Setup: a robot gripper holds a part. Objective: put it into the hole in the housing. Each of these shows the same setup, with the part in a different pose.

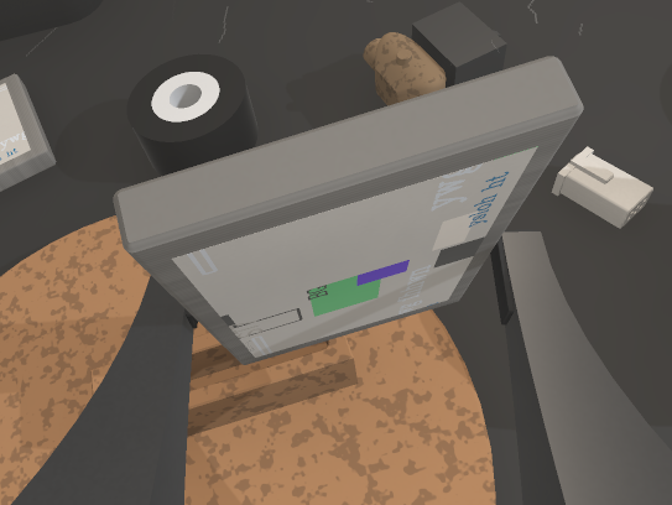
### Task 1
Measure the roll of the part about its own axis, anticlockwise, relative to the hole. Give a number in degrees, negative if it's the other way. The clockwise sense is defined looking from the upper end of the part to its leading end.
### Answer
-1

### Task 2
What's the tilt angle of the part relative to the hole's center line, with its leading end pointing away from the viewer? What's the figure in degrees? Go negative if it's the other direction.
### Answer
+14
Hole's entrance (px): (216, 363)

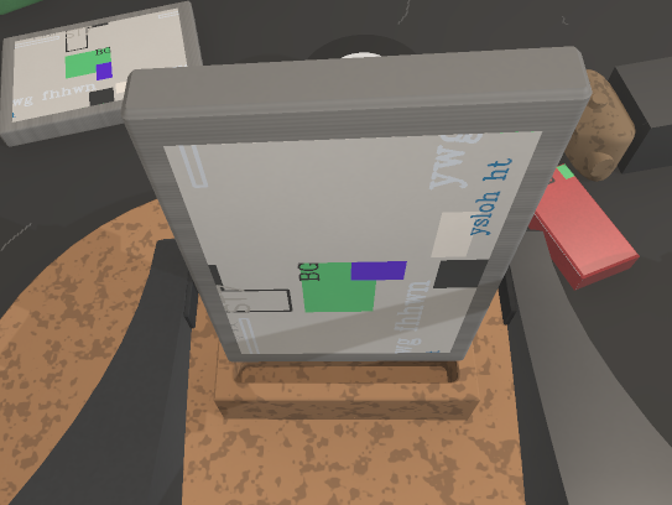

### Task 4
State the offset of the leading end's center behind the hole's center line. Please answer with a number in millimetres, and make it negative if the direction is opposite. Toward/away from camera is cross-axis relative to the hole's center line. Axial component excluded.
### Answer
0.0

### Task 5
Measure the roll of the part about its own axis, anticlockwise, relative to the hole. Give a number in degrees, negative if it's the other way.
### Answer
0

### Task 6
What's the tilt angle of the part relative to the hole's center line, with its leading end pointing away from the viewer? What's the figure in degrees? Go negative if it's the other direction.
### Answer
0
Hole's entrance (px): (343, 363)

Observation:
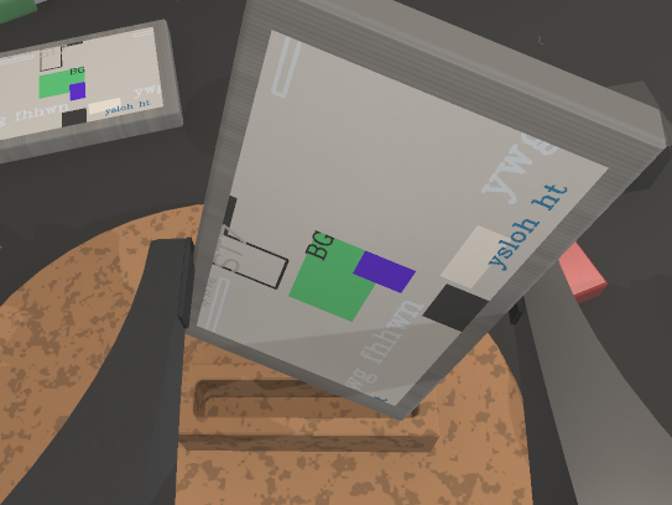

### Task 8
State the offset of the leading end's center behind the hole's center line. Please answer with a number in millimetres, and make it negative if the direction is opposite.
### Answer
+2.4

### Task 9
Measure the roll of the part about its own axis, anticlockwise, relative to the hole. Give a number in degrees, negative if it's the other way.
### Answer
-16

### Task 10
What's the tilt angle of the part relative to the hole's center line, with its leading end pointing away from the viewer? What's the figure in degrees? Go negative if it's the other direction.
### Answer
-6
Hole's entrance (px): (303, 397)

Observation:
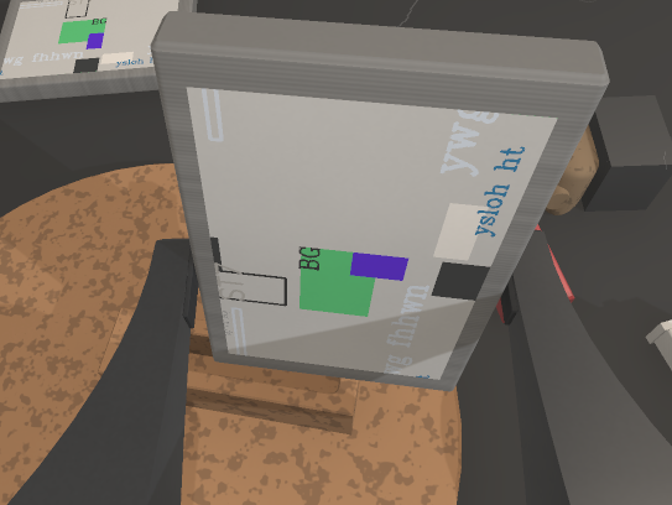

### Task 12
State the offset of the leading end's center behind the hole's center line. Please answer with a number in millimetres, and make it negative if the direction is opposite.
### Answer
-9.6

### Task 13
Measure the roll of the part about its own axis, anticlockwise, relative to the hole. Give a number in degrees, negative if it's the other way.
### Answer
+3

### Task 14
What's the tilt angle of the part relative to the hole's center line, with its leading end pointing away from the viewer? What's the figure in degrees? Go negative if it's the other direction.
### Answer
-6
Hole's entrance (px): (228, 357)

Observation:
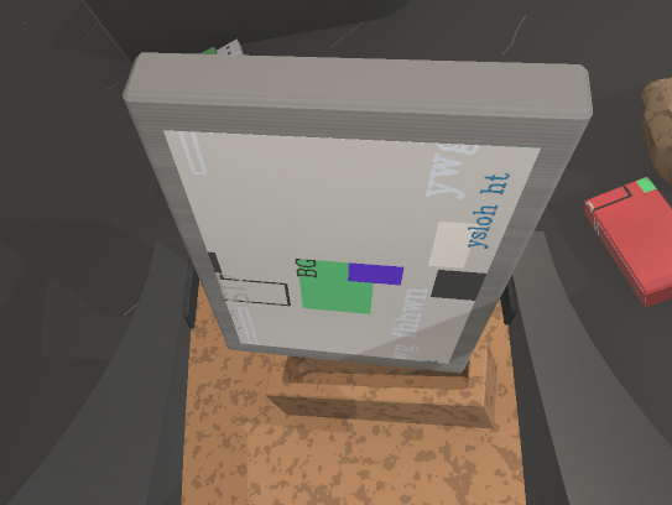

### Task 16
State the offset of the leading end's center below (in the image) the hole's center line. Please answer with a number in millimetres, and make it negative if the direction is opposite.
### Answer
+9.5

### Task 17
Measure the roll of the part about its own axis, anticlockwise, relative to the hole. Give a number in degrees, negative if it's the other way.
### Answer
+4

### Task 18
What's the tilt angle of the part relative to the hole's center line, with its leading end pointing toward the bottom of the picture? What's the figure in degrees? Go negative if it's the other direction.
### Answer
-6
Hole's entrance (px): (368, 369)

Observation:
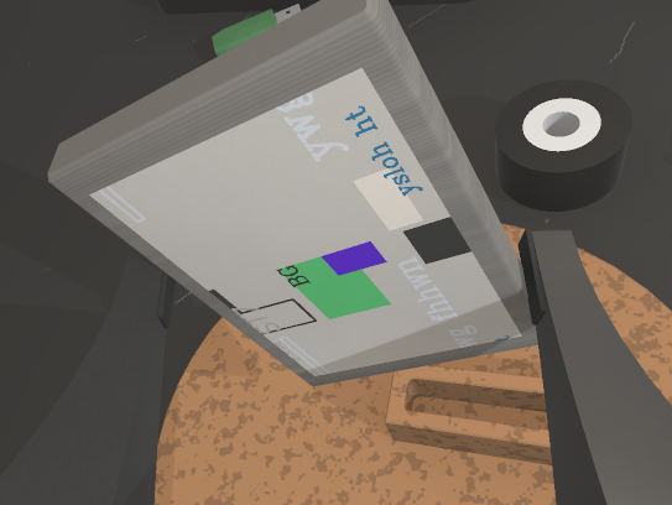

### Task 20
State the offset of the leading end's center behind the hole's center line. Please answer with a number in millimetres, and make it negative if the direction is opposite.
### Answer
0.0

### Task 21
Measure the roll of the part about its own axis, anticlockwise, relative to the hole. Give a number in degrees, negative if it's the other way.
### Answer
+11

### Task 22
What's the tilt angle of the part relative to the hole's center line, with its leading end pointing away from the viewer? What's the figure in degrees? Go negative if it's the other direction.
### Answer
-4
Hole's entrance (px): (510, 406)

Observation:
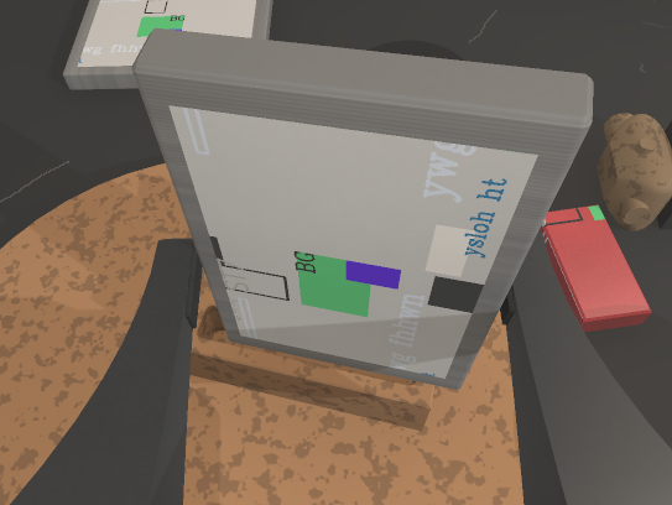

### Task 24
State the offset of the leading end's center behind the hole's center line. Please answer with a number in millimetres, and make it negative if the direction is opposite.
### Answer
-5.0

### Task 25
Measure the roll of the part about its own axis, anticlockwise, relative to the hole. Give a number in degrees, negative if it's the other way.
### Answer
+1

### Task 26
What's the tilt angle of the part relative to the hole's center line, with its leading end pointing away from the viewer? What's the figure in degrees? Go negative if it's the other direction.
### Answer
+1
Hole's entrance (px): (305, 342)

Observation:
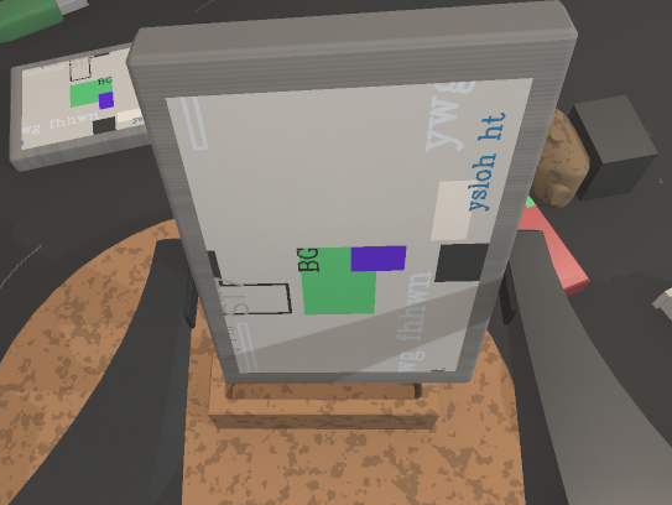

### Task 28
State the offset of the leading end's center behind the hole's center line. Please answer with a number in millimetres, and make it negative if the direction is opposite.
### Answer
-7.5

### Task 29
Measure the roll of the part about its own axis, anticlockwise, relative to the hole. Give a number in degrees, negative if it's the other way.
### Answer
0

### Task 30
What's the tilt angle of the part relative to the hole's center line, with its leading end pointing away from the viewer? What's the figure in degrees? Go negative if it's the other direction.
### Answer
-12
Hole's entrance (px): (321, 382)
